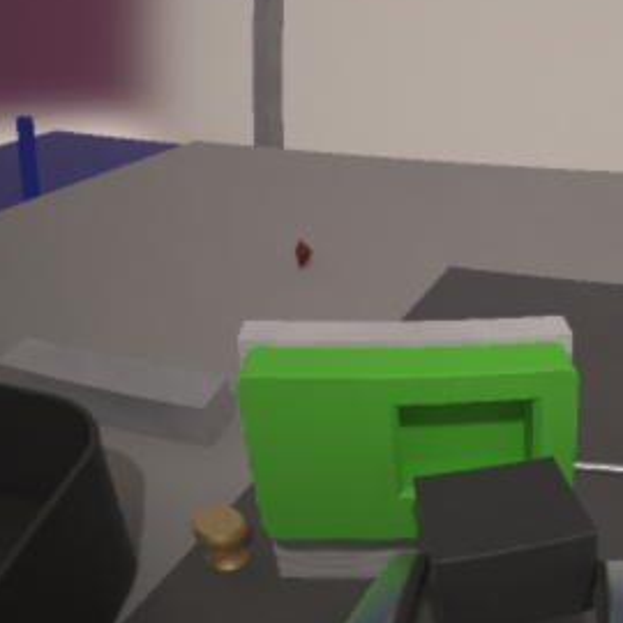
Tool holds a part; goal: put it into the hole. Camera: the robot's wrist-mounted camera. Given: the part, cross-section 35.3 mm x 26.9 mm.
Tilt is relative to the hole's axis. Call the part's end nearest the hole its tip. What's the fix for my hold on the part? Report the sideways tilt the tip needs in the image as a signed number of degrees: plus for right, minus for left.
5.8°
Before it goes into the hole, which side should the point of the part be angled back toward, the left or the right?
It should be angled back toward the right.
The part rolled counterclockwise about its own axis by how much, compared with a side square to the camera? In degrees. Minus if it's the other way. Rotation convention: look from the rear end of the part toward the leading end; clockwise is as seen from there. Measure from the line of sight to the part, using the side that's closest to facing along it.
-13.5
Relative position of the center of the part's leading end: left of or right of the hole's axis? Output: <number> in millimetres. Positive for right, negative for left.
1.4
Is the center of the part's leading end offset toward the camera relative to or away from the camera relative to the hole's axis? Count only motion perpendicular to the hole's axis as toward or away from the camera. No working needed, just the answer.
Away
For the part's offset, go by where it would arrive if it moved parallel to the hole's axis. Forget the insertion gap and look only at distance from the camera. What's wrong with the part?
Too far from the camera.
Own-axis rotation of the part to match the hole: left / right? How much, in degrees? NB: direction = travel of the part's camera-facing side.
Right, 1.8°
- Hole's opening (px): [468, 450]
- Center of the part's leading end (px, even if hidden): [486, 506]
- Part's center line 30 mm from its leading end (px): [519, 585]
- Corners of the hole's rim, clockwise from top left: [397, 410], [535, 404], [533, 484], [404, 492]
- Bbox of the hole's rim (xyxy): [397, 404, 535, 492]
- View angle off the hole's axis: 35.9°
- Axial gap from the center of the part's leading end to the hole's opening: 19.8 mm
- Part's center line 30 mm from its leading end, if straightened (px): [505, 587]
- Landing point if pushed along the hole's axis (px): [475, 462]
